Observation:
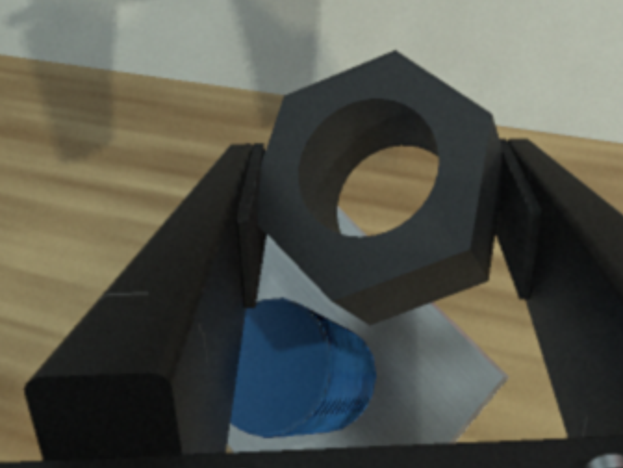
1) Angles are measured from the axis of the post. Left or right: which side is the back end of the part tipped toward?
Left
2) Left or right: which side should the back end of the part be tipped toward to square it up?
Right
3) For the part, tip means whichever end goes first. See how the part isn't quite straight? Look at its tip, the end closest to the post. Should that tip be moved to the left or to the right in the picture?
Left
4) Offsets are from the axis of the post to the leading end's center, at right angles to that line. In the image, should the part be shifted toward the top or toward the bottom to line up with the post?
Toward the bottom
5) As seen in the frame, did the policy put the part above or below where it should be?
Above
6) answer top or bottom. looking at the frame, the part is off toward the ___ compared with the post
top
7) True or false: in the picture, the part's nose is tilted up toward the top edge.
False
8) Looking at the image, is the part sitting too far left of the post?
No
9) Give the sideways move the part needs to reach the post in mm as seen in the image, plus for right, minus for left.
-25.0 mm
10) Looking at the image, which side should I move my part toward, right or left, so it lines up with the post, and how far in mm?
Left, 25.0 mm
